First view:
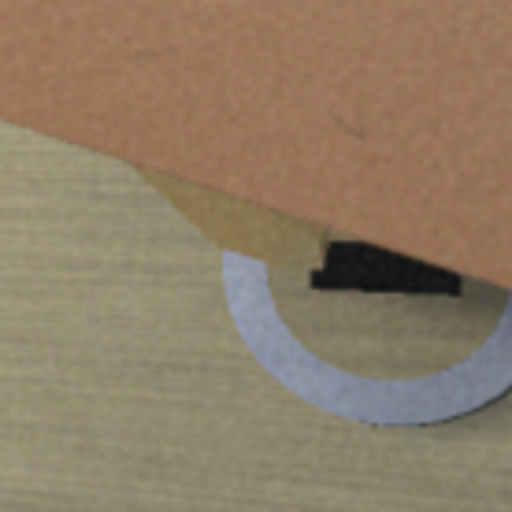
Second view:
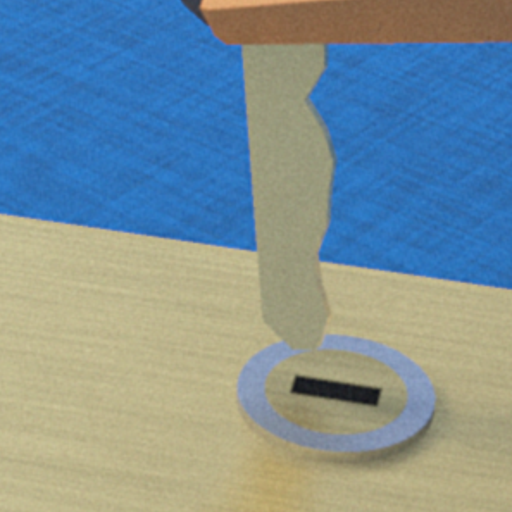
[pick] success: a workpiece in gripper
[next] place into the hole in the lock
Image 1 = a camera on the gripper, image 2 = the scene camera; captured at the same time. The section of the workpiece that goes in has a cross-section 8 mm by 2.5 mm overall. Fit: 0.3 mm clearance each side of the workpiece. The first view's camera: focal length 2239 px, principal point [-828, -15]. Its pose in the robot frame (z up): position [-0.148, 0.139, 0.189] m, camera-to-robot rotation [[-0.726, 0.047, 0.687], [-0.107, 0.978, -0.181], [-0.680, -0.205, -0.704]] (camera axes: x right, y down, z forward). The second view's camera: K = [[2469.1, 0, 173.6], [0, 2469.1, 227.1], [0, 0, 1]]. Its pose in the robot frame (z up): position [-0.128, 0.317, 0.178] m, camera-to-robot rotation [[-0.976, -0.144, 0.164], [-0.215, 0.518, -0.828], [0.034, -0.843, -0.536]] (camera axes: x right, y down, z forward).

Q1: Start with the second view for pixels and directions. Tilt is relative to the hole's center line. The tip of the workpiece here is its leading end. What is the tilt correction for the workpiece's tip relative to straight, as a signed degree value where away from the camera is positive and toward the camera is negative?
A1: +23.2°

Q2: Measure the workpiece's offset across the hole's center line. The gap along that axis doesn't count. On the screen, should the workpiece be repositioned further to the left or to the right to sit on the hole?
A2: It should be repositioned further to the right.

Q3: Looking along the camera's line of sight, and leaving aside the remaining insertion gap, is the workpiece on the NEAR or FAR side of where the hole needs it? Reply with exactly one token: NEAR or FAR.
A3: FAR

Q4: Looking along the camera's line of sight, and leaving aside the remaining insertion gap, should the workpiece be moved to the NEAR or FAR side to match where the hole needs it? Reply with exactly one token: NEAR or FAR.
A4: NEAR
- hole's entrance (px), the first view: [384, 267]
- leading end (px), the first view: [307, 251]
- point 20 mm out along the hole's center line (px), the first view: [278, 226]
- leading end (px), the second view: [307, 347]
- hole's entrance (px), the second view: [335, 391]
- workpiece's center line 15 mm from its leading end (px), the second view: [296, 193]
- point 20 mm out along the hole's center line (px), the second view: [350, 217]
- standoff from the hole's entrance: 4 mm
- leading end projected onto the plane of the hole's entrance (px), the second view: [304, 384]
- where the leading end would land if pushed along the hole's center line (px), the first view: [330, 259]
